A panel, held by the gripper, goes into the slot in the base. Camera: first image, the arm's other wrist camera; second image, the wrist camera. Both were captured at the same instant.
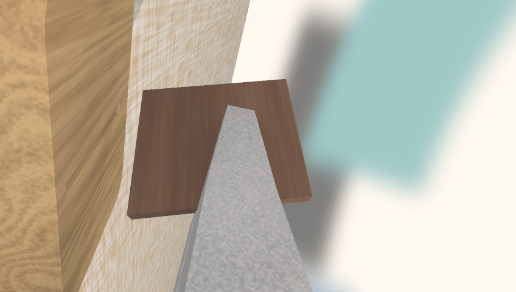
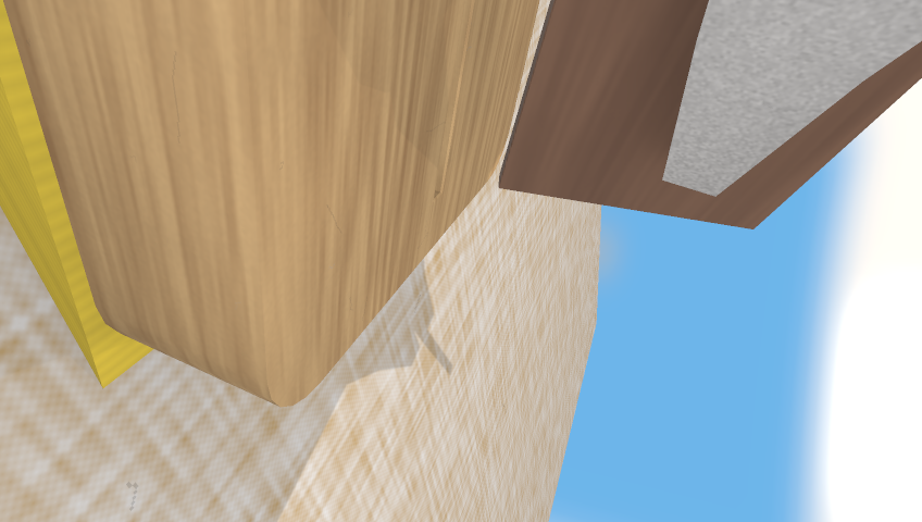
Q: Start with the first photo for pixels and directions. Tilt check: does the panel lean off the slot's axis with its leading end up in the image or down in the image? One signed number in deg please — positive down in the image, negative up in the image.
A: 15
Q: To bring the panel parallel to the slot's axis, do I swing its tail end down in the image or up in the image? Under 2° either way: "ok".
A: Down
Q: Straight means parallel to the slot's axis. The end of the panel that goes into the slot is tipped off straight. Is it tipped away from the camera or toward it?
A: away
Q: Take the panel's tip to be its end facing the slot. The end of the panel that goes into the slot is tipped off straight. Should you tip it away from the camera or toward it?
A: toward
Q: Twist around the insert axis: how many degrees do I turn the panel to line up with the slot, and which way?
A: 25°, clockwise
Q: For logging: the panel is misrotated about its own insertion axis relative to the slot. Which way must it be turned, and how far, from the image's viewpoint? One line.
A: clockwise 25 degrees
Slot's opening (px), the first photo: (98, 140)
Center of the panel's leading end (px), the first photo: (137, 147)
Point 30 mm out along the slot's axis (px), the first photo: (191, 156)
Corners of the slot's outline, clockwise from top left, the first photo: (119, 104), (119, 113), (66, 196), (66, 184)
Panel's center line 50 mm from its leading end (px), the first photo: (284, 134)
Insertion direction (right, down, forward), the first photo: [-0.96, -0.17, -0.24]
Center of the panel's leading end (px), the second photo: (525, 90)
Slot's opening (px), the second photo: (458, 71)
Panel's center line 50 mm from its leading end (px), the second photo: (812, 140)
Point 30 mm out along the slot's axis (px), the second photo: (631, 121)
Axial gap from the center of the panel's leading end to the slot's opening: 12.1 mm
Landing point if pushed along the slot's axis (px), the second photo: (458, 71)
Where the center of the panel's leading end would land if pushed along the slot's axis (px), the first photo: (98, 141)
